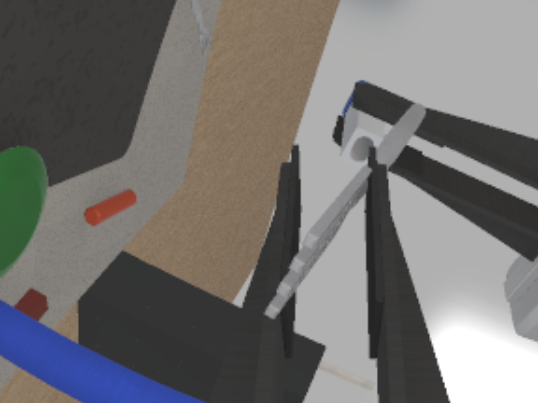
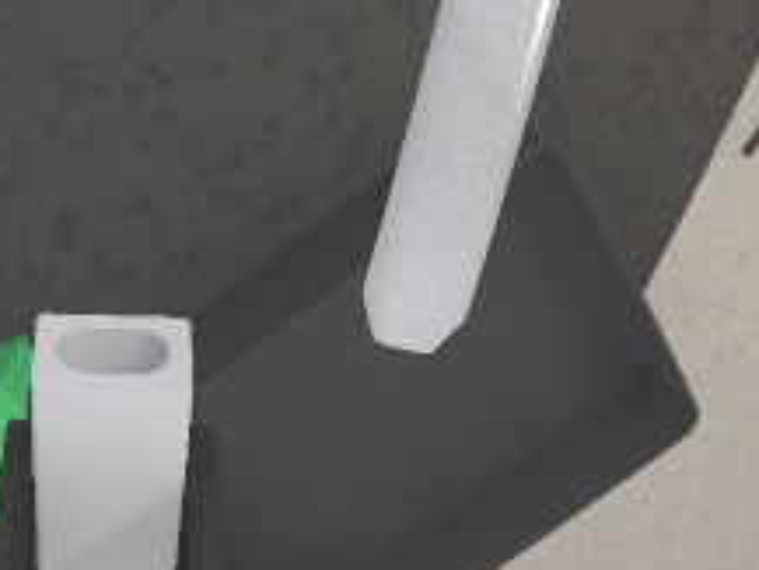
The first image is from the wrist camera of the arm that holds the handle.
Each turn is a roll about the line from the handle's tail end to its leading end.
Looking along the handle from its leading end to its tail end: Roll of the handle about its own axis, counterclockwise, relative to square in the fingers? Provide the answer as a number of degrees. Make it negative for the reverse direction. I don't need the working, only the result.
+26

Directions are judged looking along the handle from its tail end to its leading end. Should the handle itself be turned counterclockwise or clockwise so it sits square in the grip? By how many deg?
26° counterclockwise

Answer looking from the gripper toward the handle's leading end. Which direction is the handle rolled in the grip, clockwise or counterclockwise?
Clockwise

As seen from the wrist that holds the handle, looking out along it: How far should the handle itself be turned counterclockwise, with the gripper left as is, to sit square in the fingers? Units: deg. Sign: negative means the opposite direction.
+26
